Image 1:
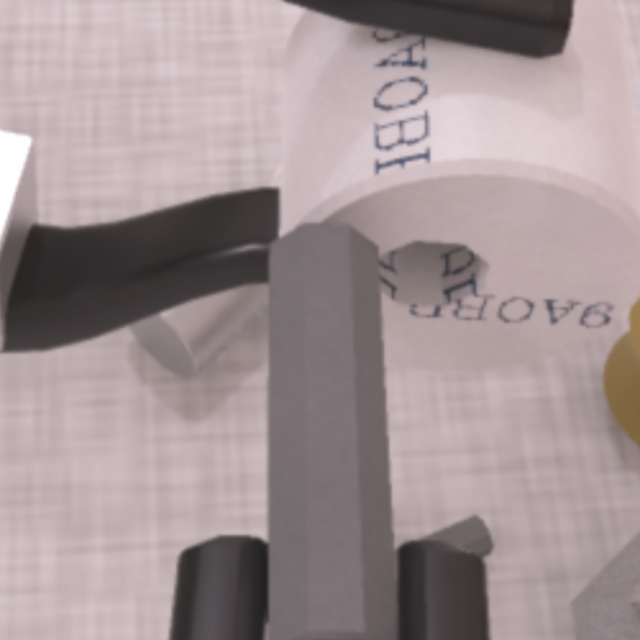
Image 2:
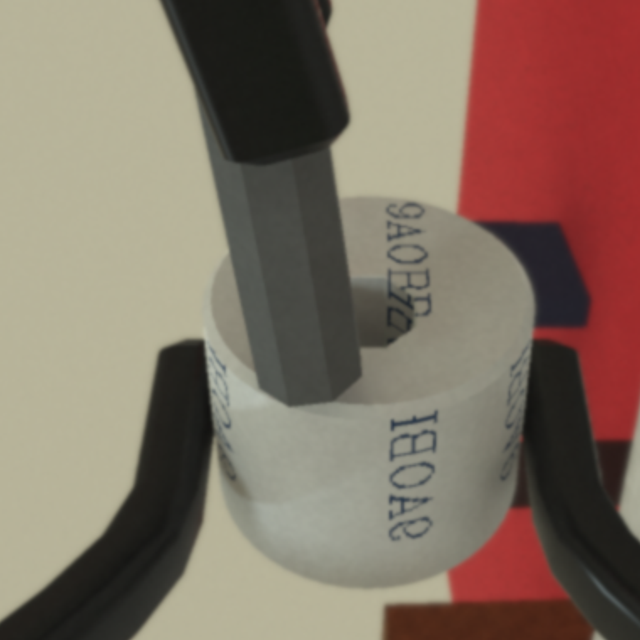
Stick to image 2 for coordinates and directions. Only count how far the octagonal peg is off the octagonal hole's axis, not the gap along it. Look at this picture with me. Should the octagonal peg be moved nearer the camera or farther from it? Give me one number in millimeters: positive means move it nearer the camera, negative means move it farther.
-10 mm
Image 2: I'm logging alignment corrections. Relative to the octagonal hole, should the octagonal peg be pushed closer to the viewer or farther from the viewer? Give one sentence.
It should be pushed farther from the viewer.
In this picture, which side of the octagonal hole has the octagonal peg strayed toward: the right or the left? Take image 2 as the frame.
It has strayed toward the left.
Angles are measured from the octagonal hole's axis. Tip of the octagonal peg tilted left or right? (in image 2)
Right
